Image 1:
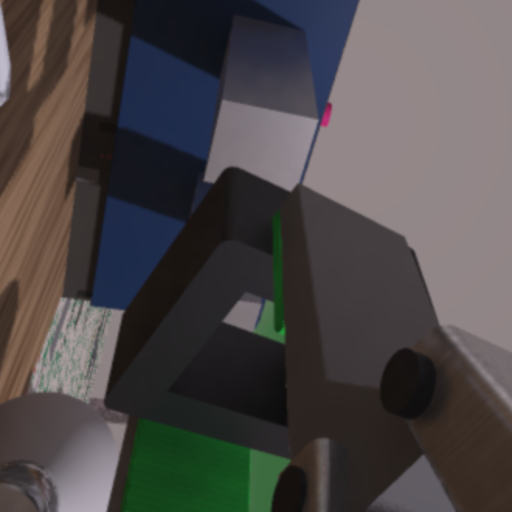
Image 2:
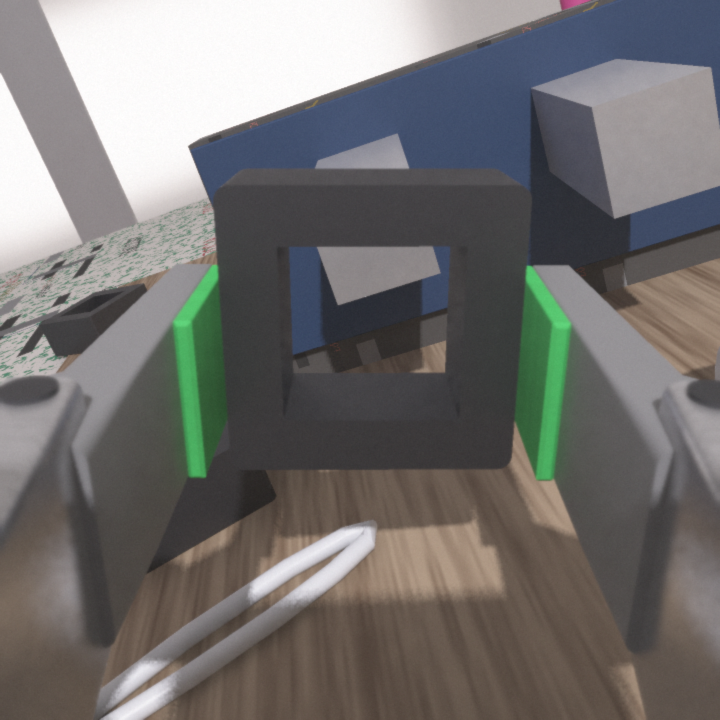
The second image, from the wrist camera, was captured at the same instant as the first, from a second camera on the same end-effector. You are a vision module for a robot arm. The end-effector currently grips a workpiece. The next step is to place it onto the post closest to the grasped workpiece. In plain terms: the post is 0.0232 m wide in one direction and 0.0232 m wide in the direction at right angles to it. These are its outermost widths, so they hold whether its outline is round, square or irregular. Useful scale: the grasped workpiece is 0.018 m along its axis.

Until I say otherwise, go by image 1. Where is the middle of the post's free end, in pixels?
(260, 150)
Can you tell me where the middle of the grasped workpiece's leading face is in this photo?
(269, 284)
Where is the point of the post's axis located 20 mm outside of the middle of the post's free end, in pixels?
(259, 199)
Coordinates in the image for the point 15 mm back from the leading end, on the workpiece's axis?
(272, 352)
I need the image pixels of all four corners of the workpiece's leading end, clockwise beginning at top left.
(228, 161), (419, 250), (301, 380), (118, 318)
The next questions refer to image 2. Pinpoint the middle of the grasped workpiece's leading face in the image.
(369, 299)
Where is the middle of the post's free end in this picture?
(372, 239)
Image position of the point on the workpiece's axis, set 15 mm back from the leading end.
(371, 330)
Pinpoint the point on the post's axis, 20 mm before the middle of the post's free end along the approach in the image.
(373, 265)
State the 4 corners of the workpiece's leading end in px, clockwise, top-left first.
(233, 168), (506, 168), (489, 416), (247, 416)
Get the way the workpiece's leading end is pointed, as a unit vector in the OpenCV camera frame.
[-0.01, -0.35, 0.94]
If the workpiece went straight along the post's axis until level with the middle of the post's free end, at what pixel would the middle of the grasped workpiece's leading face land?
(368, 229)
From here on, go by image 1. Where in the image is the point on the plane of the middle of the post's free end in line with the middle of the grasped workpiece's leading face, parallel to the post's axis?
(269, 152)
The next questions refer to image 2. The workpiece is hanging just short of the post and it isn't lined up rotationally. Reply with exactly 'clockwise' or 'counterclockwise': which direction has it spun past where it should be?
clockwise
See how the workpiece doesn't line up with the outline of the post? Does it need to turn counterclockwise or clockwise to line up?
counterclockwise
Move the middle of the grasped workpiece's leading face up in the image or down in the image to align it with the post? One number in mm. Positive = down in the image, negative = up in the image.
2.0
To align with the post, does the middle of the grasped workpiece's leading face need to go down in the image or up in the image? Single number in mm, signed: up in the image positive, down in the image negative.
-2.0
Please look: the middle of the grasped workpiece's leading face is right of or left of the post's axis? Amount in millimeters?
Left, 0.8 mm
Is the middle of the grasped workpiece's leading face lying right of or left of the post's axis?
Left
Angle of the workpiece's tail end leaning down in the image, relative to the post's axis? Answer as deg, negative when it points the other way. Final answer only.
-2.5
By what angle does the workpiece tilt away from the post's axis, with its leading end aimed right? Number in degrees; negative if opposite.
-0.7
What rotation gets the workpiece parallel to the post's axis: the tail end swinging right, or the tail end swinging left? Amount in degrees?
Left, 0.7°
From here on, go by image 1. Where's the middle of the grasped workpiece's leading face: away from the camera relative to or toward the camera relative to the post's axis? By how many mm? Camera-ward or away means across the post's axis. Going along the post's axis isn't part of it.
Away, 0.3 mm
